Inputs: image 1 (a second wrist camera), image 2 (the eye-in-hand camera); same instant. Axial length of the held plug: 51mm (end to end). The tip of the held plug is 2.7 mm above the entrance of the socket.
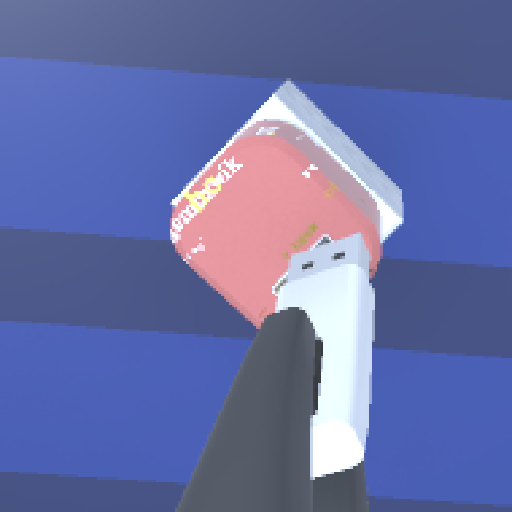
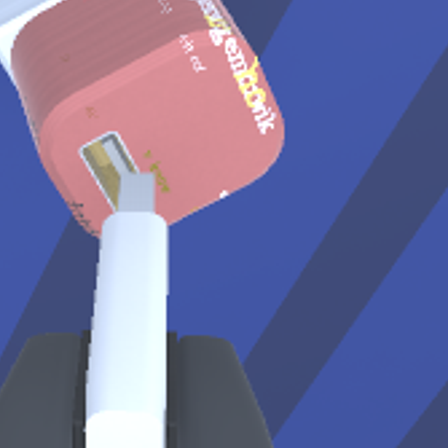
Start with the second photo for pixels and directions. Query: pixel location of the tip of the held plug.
(137, 212)

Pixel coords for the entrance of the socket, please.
(116, 174)

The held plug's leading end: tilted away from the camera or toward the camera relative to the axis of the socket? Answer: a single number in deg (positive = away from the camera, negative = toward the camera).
+11

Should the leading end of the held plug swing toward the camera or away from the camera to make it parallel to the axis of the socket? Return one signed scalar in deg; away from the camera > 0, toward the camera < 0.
-11

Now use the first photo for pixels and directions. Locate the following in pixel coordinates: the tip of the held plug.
(330, 255)

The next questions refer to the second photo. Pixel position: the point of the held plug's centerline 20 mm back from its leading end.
(132, 293)

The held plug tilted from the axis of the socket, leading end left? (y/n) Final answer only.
no

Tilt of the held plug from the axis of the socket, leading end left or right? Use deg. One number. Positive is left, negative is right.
-12

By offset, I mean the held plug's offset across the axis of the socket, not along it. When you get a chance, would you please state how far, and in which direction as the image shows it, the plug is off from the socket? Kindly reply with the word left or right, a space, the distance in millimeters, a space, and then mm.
right 0.6 mm

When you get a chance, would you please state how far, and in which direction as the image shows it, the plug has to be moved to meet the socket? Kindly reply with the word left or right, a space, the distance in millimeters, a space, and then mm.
left 0.6 mm

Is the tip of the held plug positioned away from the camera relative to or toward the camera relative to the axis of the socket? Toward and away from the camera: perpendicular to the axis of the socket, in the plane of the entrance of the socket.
away

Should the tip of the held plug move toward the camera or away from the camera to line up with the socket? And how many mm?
5.0 mm toward

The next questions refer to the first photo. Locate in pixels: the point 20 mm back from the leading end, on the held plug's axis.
(323, 321)

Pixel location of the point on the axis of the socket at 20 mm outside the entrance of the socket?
(302, 305)

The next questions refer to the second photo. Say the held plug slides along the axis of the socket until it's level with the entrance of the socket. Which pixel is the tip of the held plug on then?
(132, 200)

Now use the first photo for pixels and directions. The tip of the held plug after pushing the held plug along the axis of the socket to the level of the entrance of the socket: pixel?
(331, 251)

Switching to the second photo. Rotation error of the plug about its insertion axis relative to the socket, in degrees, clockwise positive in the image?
+25

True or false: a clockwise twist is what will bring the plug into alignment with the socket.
False

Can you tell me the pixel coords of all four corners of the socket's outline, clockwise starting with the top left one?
(79, 149), (114, 131), (151, 198), (119, 215)

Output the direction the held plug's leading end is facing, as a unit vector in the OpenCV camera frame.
[0.04, -0.56, 0.83]

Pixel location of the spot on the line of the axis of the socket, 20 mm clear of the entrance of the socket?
(153, 265)

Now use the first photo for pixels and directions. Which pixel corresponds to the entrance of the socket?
(310, 273)
